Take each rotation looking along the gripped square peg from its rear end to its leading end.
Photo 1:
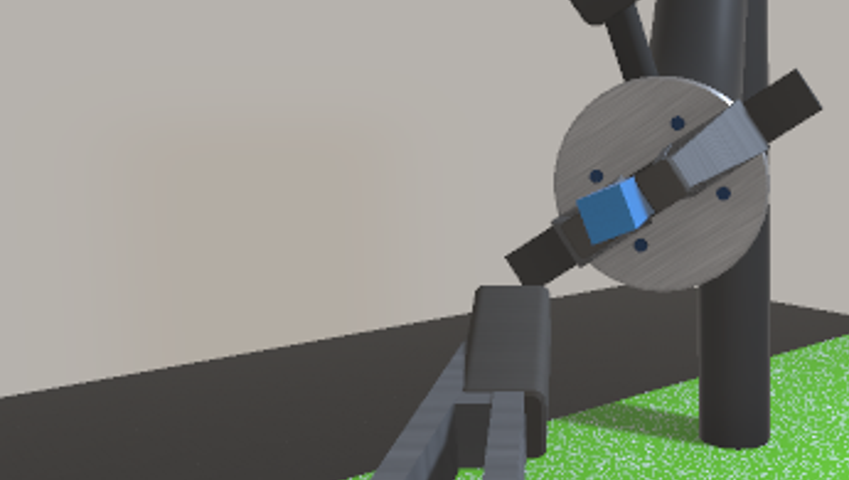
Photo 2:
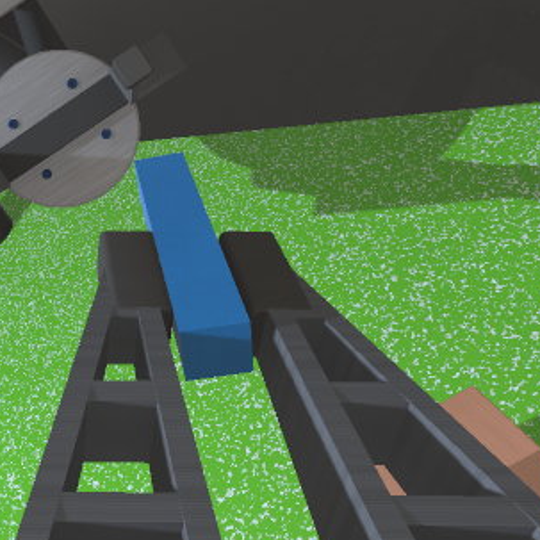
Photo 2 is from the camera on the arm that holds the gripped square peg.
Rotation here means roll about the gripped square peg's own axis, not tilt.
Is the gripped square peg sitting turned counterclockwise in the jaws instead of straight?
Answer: yes

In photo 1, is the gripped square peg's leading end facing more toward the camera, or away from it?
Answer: toward
